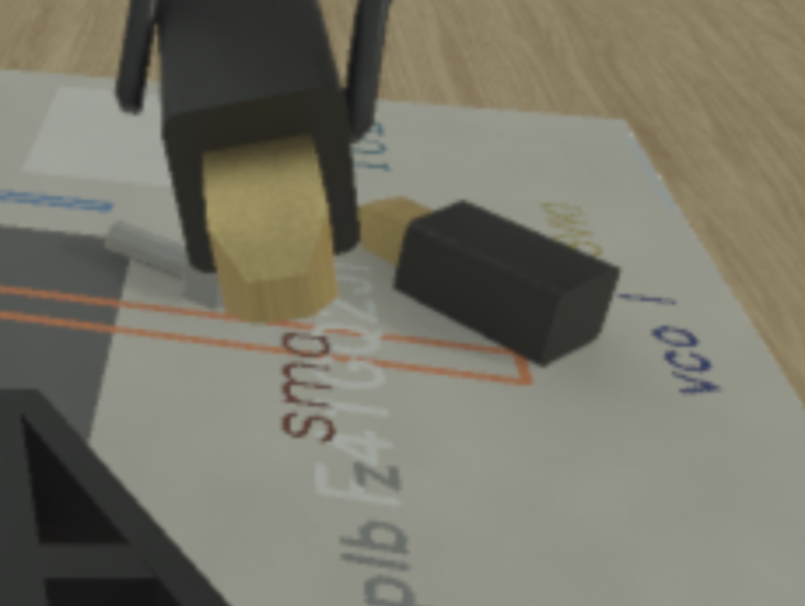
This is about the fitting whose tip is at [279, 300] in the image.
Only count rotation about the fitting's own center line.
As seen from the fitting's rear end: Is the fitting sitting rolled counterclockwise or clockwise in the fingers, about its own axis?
clockwise
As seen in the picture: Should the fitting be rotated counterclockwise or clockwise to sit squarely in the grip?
clockwise
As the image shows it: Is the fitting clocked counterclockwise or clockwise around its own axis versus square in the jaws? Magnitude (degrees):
18° counterclockwise
